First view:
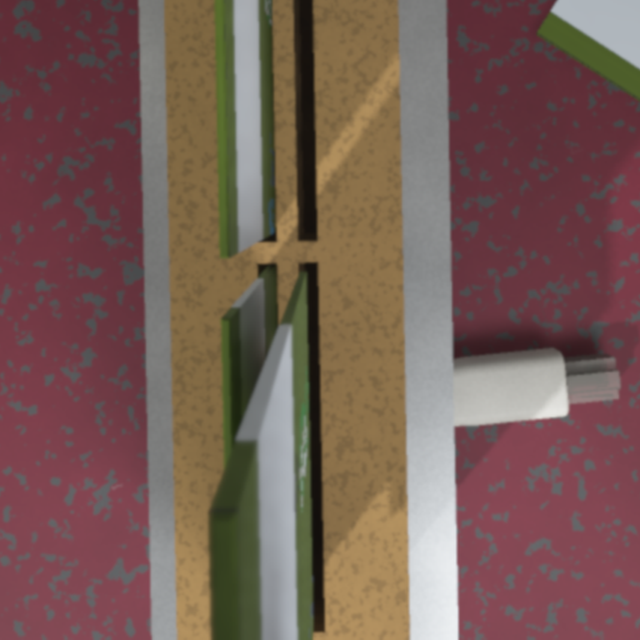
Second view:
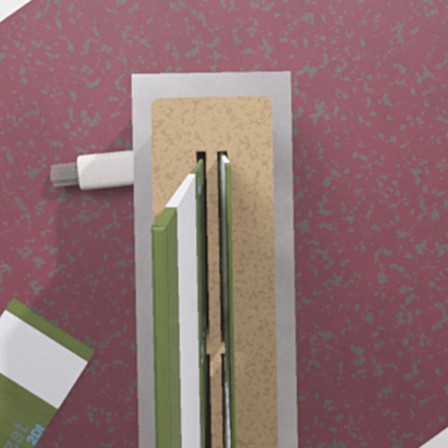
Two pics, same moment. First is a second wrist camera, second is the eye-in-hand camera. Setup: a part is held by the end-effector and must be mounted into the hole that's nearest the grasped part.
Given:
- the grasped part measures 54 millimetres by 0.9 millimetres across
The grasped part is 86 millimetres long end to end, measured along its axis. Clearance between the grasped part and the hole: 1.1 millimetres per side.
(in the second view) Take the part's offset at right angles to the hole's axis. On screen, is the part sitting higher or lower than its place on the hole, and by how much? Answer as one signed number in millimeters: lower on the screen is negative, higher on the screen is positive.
-0.8 mm
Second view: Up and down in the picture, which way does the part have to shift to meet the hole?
Up
